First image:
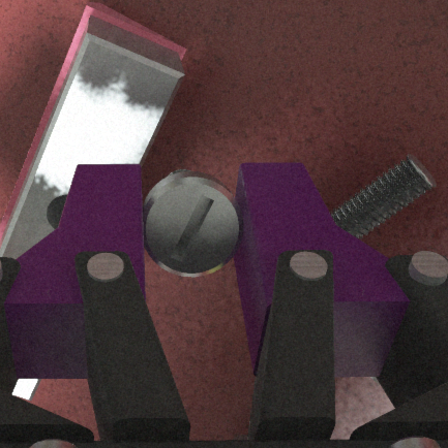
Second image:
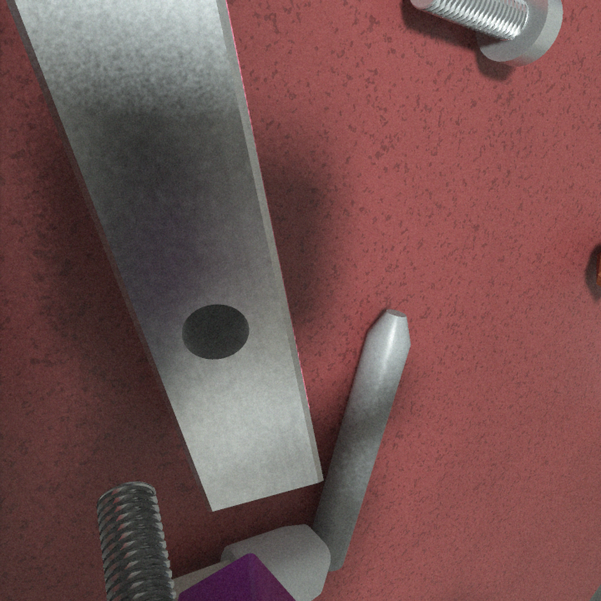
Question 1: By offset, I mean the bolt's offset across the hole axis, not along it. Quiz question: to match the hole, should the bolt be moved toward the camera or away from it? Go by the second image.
Toward it
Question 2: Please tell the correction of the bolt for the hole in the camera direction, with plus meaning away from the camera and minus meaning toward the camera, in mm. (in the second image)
-21 mm
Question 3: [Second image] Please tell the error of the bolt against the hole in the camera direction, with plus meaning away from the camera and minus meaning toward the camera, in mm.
+21 mm
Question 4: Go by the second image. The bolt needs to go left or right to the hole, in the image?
Right
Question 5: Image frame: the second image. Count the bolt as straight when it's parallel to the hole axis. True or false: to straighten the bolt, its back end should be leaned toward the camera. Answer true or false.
true
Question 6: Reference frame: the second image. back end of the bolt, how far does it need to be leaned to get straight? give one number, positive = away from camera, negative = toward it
-9°
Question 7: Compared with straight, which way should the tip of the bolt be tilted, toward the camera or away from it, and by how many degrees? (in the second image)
Away from the camera, 9°
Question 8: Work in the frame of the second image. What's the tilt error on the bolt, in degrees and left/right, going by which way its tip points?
10° left
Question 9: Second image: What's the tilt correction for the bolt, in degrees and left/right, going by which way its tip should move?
10° right
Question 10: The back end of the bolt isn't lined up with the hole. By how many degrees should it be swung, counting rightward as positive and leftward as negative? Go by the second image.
-10°
